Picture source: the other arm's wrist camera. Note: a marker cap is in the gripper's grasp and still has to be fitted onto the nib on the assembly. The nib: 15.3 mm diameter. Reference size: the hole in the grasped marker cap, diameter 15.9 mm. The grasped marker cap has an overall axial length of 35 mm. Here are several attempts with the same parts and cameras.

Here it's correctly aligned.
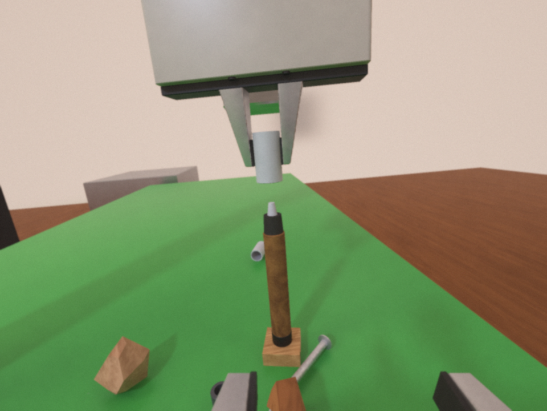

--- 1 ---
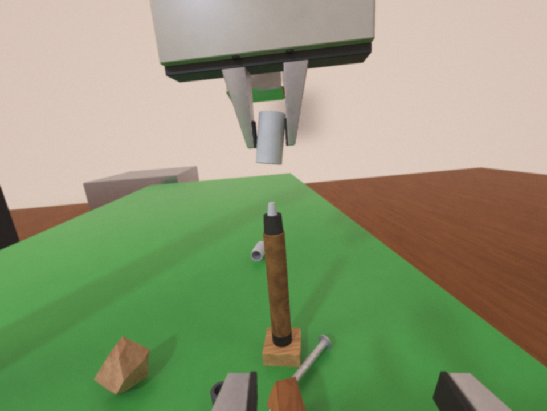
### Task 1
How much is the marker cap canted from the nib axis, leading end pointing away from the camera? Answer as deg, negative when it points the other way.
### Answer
-6.1

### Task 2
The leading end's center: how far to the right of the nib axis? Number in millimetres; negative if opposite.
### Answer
+0.3

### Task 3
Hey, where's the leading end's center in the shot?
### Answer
(268, 163)

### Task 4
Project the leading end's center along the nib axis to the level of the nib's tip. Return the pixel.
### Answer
(271, 202)

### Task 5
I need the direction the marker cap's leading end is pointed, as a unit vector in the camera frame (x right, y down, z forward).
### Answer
[-0.08, 0.99, 0.14]

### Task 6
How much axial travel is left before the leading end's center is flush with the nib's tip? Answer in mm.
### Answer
28.9 mm

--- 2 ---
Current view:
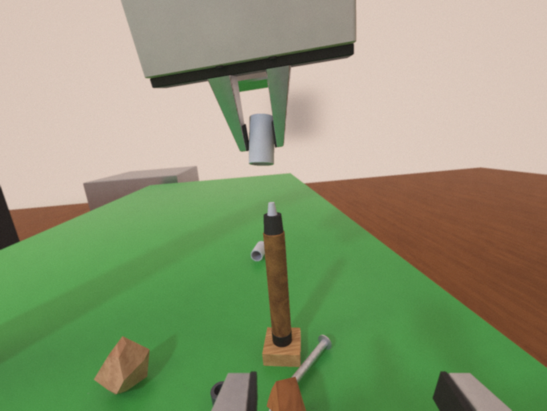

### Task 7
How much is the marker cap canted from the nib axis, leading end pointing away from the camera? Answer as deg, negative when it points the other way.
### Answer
-13.3

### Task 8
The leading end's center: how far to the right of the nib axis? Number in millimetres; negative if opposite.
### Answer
-5.2

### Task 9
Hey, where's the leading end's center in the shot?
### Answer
(261, 164)

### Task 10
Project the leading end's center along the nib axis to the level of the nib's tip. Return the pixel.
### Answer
(264, 200)

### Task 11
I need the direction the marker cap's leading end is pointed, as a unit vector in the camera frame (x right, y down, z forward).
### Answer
[-0.02, 1.00, 0.02]

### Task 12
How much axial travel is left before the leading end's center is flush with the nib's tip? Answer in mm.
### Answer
28.3 mm

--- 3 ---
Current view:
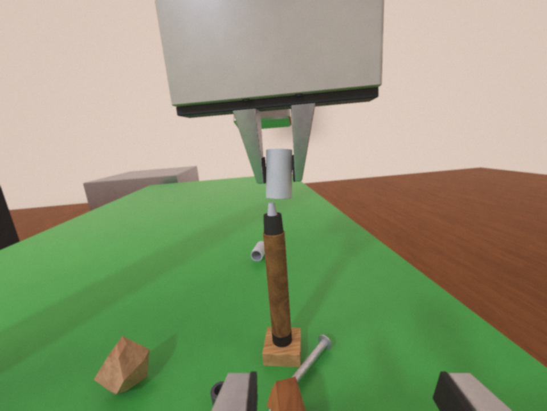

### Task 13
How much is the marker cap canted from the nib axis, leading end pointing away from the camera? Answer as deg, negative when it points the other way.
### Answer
-7.3

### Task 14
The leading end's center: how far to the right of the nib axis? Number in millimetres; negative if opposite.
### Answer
+5.9

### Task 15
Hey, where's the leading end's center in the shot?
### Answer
(279, 197)

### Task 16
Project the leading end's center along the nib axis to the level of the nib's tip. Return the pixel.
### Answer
(279, 202)

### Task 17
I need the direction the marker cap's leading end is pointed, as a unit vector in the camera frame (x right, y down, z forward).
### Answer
[0.00, 0.99, 0.12]

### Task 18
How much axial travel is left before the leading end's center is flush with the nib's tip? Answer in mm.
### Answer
3.3 mm

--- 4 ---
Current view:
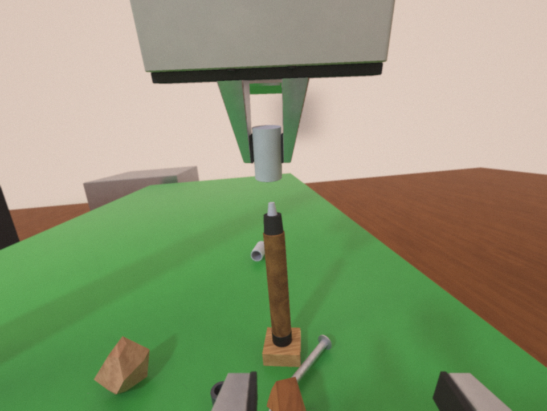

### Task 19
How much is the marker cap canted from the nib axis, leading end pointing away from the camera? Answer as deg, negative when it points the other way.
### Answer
+10.7

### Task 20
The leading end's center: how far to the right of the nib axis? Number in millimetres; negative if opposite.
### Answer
-0.6

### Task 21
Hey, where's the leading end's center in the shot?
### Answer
(268, 177)

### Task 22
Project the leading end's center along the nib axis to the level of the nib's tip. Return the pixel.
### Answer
(270, 204)

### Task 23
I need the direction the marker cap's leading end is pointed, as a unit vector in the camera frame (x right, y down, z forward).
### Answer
[0.03, 0.91, 0.42]

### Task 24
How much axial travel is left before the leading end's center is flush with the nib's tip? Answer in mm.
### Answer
19.5 mm

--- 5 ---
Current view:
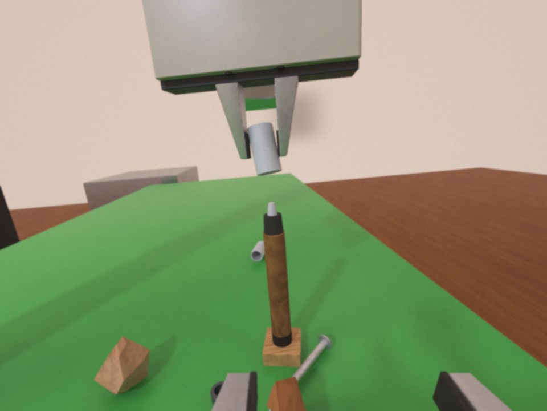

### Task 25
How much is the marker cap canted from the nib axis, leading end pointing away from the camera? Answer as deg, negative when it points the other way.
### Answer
-13.3

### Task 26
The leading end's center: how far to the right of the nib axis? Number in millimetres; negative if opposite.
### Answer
+0.4

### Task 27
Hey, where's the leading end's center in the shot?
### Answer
(269, 173)

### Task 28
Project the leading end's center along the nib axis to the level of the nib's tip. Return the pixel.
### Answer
(271, 200)

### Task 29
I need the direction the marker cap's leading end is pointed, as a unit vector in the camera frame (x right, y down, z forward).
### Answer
[0.21, 0.98, 0.02]

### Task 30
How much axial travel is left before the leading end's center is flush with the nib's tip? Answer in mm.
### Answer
21.6 mm
